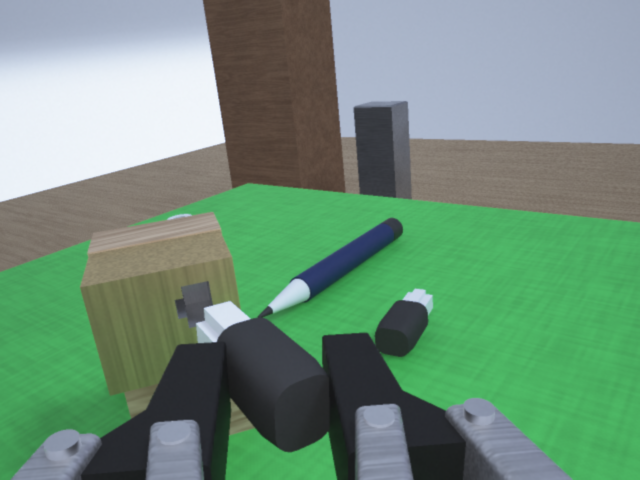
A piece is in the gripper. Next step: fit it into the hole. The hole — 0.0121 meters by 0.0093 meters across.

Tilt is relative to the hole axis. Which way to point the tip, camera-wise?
Away from the camera.
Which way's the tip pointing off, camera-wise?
Toward the camera.
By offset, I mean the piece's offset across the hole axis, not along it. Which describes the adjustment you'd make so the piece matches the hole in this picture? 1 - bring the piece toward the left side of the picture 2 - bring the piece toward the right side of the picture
1
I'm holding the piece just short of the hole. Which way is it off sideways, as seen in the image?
Right.
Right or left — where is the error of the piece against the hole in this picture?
Right
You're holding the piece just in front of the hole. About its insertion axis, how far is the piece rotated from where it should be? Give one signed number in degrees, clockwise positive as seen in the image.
+5.0°
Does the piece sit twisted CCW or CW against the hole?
It sits twisted 5.0° CW.
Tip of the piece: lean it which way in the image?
Right
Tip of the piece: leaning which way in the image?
Left
